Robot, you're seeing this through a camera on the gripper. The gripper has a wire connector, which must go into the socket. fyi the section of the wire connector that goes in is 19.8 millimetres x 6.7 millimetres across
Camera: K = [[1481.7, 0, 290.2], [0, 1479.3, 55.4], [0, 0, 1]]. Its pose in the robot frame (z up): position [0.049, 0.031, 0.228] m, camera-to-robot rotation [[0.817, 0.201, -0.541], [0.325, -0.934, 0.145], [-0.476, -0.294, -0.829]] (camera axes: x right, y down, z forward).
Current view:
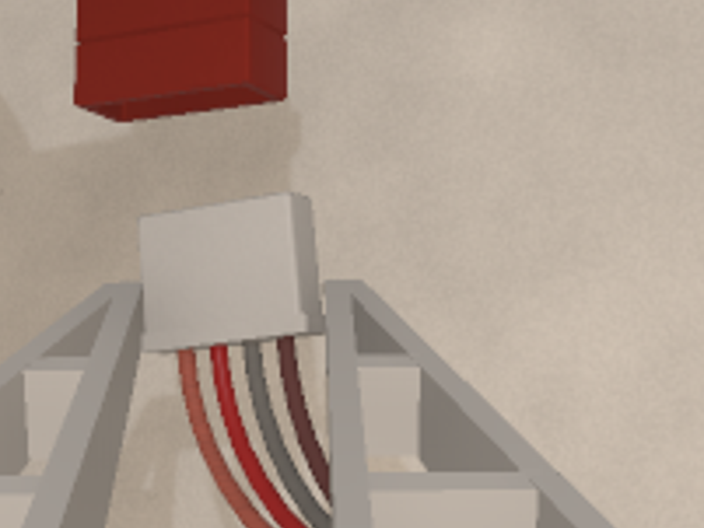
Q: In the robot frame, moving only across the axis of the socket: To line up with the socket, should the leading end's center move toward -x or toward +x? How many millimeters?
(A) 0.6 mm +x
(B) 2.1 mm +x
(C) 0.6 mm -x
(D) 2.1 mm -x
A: D
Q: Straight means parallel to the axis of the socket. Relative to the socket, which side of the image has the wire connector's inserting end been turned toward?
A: Left
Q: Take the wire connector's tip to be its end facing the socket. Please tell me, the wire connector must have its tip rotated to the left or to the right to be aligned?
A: To the right.
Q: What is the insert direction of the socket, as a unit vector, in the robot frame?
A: [-0.35, 0.93, 0.05]
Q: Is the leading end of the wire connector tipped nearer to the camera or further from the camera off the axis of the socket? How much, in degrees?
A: 1.4 degrees nearer
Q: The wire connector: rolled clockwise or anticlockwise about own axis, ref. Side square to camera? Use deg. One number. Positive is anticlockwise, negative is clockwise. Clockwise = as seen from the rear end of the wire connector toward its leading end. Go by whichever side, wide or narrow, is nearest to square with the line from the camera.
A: 26.8
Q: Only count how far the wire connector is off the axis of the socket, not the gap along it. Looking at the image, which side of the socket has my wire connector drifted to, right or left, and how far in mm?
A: Right, 5.1 mm
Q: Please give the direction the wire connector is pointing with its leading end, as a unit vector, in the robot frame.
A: [-0.40, 0.91, 0.12]
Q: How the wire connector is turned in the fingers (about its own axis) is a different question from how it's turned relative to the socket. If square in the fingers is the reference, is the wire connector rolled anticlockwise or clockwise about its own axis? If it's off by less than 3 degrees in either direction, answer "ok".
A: anticlockwise
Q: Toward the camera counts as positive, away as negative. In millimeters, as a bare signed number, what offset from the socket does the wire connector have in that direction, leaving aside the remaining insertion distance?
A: -3.7
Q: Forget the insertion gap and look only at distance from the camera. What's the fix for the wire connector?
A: Move it toward the camera.
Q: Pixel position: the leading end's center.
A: (223, 206)
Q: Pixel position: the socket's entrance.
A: (180, 103)
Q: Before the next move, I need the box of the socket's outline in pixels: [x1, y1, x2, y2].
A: [88, 85, 273, 120]
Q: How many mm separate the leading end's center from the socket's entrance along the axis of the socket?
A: 11.3 mm
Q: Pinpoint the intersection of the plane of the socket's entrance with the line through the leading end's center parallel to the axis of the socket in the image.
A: (223, 112)
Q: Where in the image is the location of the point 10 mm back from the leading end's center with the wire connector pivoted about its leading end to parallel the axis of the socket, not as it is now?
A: (223, 293)
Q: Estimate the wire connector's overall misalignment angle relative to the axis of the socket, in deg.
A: 5.0
